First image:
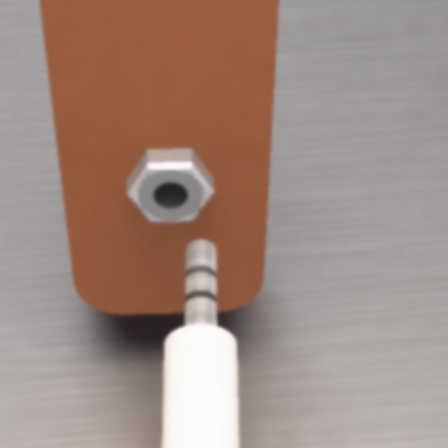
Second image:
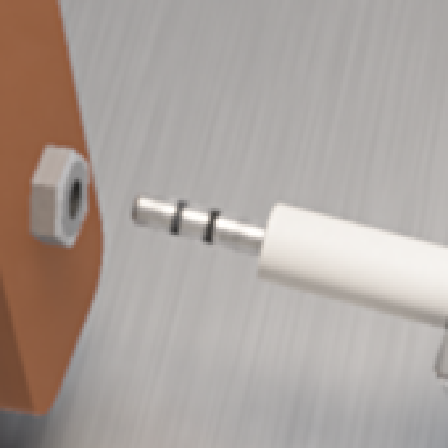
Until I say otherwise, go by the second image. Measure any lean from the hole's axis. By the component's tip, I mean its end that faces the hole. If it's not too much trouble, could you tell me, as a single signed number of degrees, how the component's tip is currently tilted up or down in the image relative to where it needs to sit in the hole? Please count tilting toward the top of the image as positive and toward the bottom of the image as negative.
+7.1°

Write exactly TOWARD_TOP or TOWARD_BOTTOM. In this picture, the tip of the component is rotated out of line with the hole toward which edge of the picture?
TOWARD_TOP

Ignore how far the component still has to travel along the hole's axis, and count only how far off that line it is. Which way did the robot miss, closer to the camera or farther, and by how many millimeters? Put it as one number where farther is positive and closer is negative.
+5.1 mm

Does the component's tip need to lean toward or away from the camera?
It needs to lean away from the camera.

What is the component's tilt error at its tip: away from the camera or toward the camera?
The tip is off by 5.4° toward the camera.
